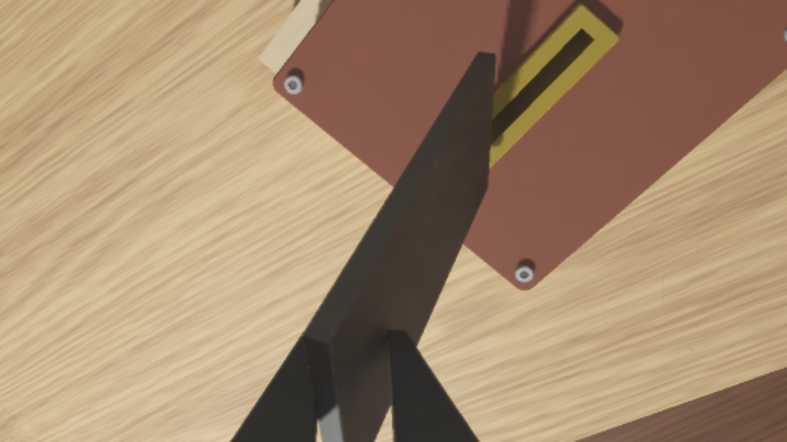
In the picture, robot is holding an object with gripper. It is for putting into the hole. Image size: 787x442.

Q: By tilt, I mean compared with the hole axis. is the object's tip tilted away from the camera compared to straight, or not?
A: no

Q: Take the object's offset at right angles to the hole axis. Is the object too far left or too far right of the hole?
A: left

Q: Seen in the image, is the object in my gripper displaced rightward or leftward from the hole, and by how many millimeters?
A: Leftward, 11.9 mm

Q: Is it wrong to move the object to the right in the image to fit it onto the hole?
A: No

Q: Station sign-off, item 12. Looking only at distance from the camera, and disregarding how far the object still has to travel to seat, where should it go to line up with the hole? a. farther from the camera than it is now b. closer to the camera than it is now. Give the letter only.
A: b

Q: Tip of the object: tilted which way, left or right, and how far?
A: 17° to the right

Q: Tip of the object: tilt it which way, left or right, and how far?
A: 17° to the left

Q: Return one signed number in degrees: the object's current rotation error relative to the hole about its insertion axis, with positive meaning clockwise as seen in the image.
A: -37

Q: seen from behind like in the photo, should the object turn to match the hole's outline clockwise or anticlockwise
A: clockwise

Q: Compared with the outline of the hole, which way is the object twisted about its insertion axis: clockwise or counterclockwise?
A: It's twisted counterclockwise.
